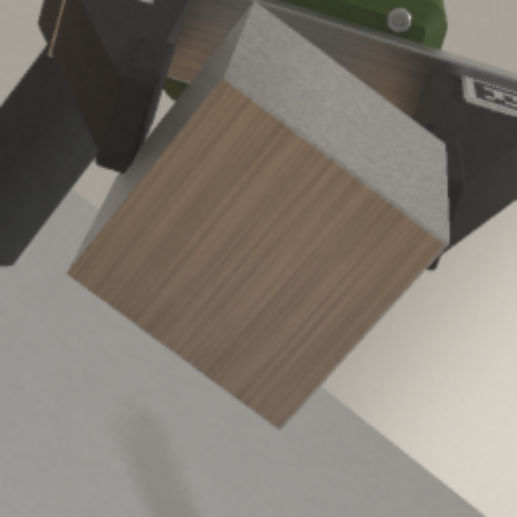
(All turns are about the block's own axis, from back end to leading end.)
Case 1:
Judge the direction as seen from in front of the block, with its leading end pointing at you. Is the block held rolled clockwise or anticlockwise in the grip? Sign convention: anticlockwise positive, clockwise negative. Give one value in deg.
-20

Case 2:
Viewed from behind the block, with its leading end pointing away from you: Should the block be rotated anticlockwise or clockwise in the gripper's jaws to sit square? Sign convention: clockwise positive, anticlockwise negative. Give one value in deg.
20

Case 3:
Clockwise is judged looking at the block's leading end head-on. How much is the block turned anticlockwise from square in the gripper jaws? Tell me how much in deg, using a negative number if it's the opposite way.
-20

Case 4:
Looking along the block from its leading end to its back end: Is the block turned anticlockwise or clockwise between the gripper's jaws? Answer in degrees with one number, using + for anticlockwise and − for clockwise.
-20
